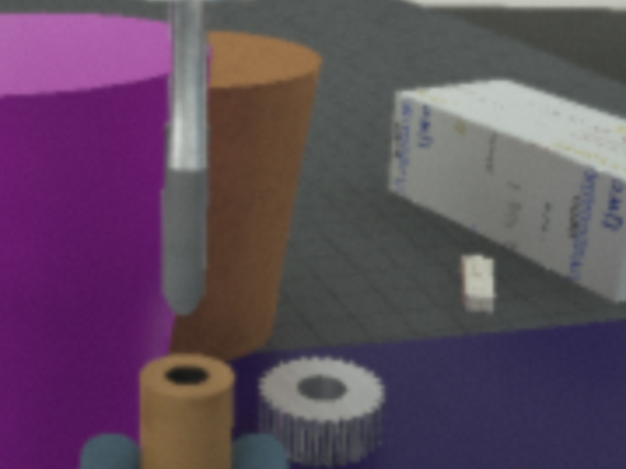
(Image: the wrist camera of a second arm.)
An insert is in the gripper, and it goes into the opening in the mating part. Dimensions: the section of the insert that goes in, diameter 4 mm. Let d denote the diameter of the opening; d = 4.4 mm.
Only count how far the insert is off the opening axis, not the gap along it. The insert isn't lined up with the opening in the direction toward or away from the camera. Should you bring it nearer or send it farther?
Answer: Farther
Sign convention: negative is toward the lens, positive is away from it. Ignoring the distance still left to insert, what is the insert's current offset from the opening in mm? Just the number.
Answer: -1.8
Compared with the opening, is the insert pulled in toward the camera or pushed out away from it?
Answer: Pulled in
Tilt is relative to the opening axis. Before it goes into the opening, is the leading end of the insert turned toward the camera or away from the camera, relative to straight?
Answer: toward
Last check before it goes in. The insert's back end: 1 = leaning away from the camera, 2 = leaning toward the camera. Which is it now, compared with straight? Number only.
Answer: 1
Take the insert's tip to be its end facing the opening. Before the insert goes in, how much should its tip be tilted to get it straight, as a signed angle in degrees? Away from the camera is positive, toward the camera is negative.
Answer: +3°
